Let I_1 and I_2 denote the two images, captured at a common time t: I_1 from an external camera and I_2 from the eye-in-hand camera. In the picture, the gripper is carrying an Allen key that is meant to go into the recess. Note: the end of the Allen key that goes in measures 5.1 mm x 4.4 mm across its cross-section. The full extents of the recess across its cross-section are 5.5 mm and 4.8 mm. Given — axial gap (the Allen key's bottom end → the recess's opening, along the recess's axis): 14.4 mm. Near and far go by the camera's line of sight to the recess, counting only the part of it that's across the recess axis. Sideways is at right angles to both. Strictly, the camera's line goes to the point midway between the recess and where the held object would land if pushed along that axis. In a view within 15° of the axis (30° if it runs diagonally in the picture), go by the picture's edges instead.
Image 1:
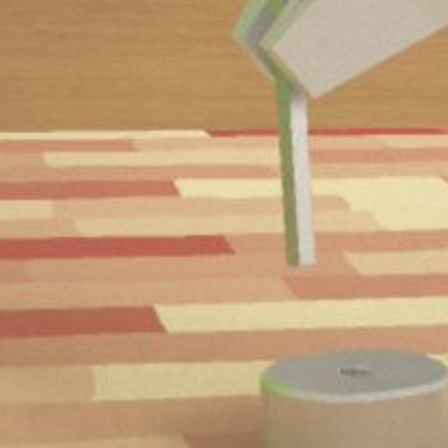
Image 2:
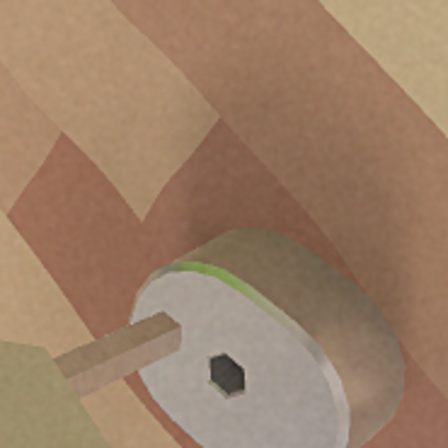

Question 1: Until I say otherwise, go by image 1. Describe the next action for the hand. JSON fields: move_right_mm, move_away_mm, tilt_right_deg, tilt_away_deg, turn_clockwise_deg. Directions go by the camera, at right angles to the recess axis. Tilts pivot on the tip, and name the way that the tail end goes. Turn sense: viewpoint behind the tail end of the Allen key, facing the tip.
{"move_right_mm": 8.7, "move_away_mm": -9.0, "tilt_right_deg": 5, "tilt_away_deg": -10, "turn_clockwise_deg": -1}
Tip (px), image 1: (301, 265)
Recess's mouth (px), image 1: (355, 370)
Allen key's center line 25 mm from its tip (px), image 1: (291, 106)
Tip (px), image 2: (164, 332)
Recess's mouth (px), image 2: (225, 375)
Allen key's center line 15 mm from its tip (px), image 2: (84, 369)
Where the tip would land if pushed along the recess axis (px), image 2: (240, 286)
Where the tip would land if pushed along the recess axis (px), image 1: (299, 353)
